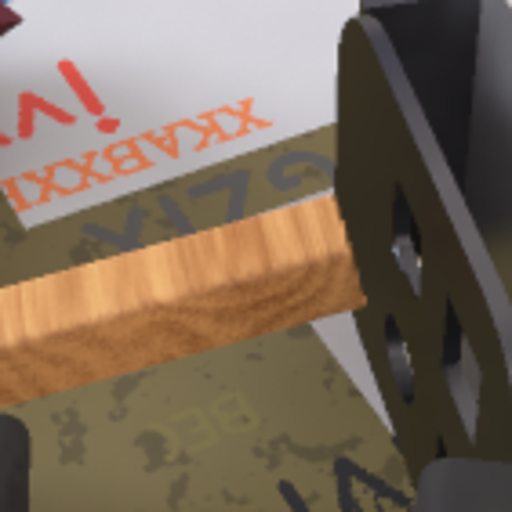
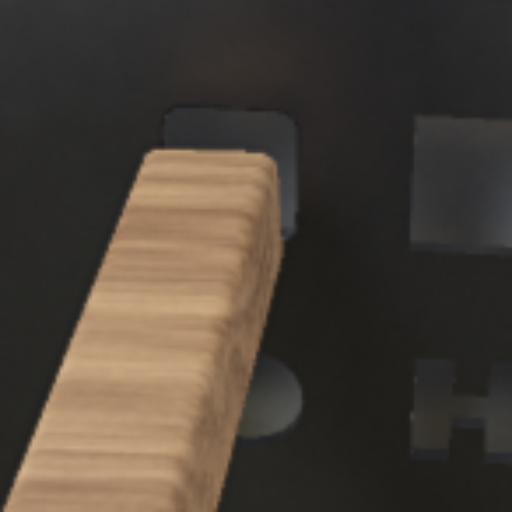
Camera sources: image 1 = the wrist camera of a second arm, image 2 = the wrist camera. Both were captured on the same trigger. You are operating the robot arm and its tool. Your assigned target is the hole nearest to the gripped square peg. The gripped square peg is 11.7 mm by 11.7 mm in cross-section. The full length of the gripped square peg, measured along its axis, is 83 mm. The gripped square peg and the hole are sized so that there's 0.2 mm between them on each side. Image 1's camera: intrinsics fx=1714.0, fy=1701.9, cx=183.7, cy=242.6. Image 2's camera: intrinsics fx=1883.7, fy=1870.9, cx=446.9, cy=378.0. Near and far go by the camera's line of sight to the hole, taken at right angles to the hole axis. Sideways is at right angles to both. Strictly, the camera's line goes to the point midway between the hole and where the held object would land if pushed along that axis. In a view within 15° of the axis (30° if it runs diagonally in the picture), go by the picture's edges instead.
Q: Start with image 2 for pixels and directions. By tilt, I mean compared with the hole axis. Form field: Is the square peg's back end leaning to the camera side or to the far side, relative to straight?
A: The back end leans 12° to the far side.

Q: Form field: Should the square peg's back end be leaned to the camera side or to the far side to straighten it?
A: The back end should be leaned 12° to the camera side.

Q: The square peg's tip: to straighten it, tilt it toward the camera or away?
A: Away, by 12°.

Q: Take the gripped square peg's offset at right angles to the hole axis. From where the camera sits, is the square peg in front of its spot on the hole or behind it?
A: behind

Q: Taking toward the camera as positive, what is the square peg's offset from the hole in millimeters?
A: -0.7 mm
